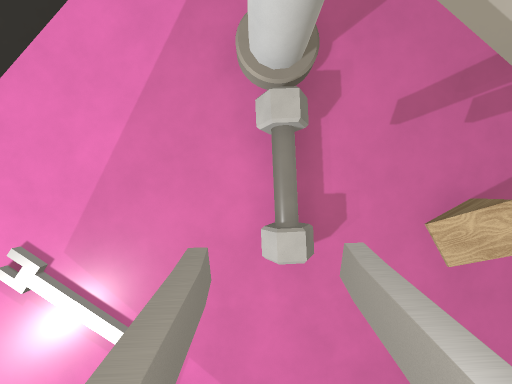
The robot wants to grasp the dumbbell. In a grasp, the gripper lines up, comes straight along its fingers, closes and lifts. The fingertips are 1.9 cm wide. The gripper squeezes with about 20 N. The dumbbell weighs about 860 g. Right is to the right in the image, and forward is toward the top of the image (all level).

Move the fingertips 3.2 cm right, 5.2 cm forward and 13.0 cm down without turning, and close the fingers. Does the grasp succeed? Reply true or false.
true
